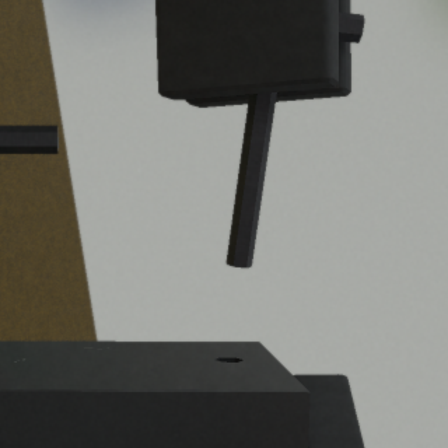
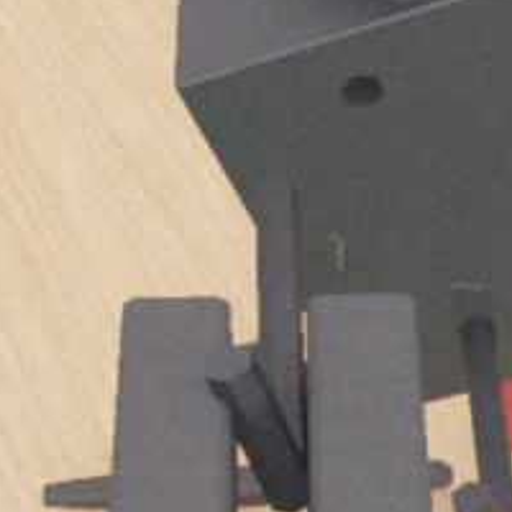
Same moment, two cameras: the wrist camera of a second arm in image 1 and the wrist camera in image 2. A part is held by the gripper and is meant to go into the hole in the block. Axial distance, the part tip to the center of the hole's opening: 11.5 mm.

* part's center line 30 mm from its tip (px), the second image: (284, 456)
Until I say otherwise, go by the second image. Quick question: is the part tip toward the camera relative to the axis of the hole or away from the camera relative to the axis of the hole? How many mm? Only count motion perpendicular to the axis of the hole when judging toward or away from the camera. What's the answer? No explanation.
0 mm
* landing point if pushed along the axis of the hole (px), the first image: (236, 350)
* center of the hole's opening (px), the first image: (229, 359)
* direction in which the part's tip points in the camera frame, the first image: [-0.11, 0.97, 0.20]
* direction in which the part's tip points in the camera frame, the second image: [-0.03, -0.59, 0.80]
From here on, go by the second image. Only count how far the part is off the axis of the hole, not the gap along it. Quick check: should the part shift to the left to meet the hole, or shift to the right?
It should shift to the right.
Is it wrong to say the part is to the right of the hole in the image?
Yes
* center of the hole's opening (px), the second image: (362, 91)
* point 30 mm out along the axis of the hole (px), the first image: (234, 123)
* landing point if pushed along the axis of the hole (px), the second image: (274, 99)
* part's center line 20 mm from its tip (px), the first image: (260, 115)
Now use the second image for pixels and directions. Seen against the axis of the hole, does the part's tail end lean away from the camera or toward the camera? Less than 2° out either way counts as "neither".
toward
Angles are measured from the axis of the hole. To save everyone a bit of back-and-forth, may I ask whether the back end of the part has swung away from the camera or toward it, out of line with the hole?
Toward
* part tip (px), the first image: (238, 266)
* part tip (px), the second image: (276, 191)
